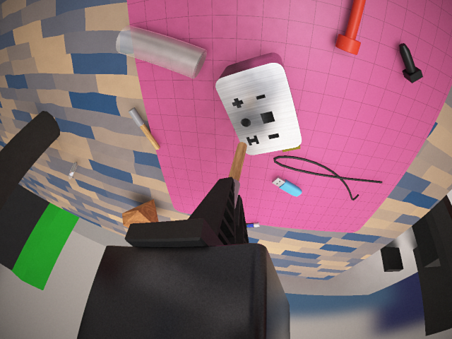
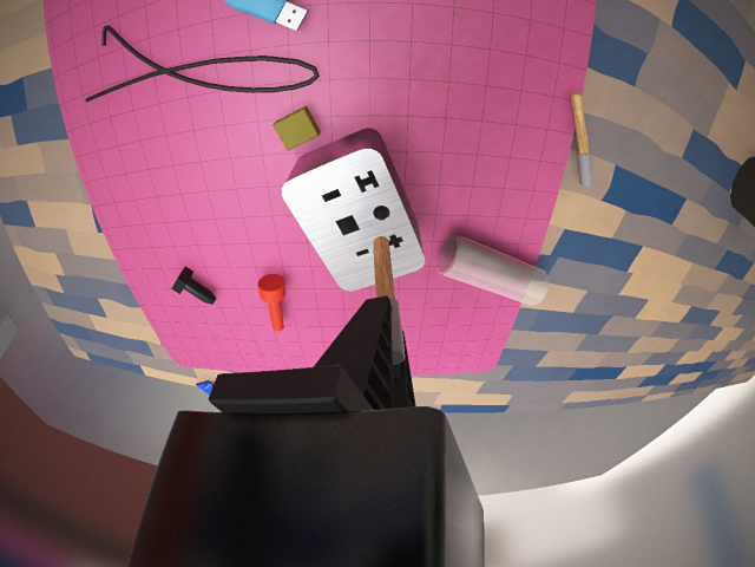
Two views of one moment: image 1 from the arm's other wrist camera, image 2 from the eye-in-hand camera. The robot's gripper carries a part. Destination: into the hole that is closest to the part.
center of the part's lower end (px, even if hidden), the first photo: (242, 145)
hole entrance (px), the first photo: (245, 122)
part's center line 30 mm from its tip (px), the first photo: (235, 174)
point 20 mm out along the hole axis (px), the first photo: (242, 136)
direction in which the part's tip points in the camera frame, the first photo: [0.20, -0.67, 0.72]
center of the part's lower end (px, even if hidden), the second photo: (381, 241)
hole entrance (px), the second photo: (381, 213)
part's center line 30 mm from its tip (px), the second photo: (384, 289)
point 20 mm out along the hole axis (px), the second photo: (382, 234)
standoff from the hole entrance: 28 mm
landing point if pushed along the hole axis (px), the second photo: (380, 210)
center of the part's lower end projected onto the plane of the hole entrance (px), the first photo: (246, 124)
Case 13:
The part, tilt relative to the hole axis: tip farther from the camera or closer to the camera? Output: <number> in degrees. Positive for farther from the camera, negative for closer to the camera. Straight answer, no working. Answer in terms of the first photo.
1.2
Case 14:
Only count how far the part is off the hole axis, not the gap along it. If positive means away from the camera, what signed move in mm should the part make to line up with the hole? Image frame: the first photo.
-2 mm
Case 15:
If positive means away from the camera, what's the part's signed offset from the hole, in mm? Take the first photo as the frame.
+2 mm
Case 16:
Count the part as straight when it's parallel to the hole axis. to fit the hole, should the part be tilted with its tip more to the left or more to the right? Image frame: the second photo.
right
